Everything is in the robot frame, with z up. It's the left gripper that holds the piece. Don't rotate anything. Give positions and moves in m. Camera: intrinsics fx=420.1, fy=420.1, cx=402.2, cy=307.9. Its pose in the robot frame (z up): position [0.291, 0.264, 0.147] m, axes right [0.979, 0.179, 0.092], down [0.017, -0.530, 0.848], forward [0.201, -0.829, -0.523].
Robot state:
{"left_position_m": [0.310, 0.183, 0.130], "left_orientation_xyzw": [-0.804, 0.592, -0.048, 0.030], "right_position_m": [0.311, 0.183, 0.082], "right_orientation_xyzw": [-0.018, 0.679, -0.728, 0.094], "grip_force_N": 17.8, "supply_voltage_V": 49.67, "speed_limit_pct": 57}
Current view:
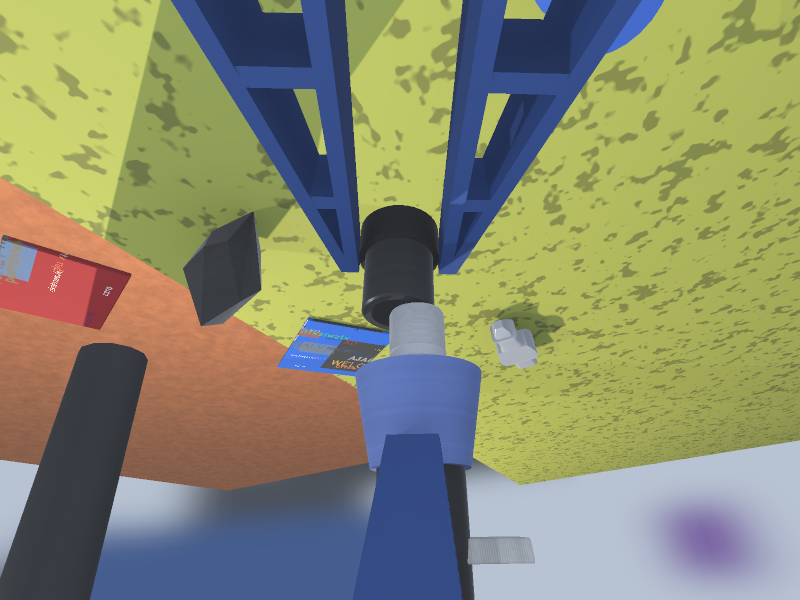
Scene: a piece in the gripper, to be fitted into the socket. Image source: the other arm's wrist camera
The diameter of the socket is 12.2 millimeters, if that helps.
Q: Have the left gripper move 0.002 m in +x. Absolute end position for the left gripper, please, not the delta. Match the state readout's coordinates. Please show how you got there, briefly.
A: Now at [0.310, 0.183, 0.130]
Move by [0.002, 0.000, 0.000]
x: 0.310 + 0.002 = 0.312
y: 0.183 + 0.000 = 0.183
z: 0.130 + 0.000 = 0.130
=> [0.312, 0.183, 0.130]

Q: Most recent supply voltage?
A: 49.67 V

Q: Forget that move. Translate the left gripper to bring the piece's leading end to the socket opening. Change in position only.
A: [-0.004, -0.002, -0.001]
